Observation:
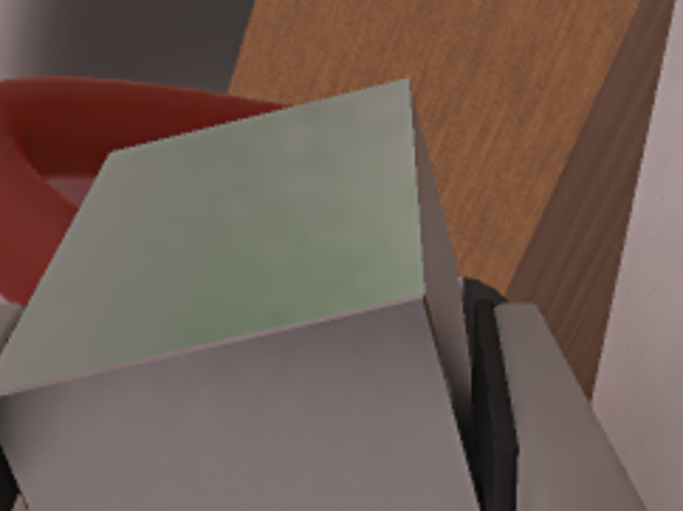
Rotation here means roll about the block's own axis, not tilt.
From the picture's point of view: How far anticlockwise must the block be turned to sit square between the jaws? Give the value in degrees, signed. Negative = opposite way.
-14.5

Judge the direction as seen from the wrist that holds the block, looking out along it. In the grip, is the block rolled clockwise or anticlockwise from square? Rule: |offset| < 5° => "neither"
anticlockwise
